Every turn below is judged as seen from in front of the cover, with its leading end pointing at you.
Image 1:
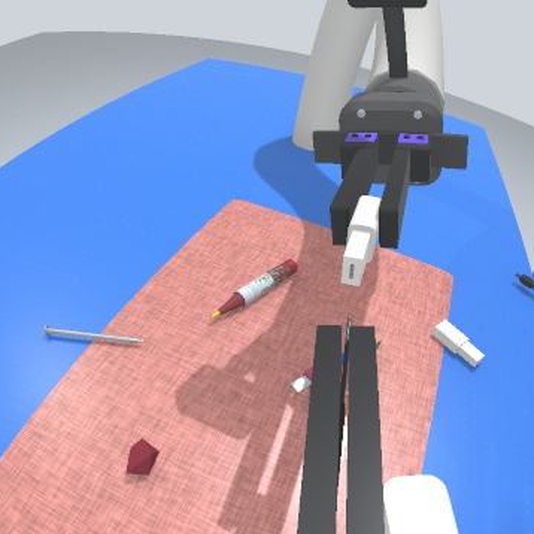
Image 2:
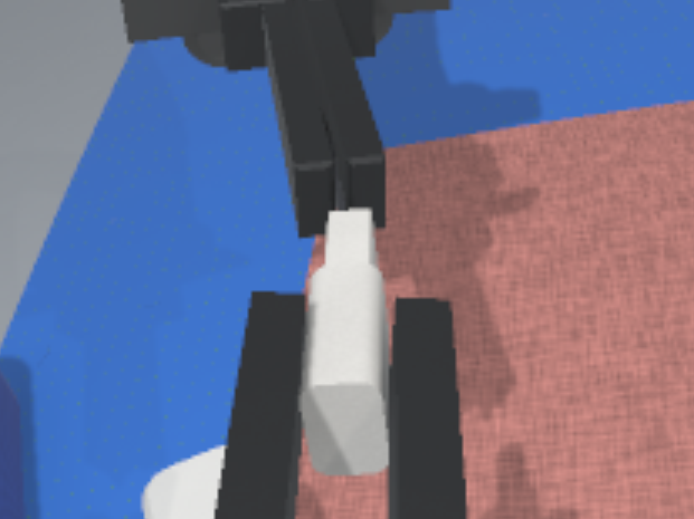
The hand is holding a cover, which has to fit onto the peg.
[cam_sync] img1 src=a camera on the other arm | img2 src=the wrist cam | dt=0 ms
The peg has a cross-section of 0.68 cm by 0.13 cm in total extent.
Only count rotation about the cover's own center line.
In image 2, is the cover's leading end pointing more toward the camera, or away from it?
Away
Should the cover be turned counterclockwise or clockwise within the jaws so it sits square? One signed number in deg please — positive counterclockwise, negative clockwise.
8
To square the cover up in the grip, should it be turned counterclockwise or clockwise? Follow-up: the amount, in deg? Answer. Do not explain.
Counterclockwise, 8°
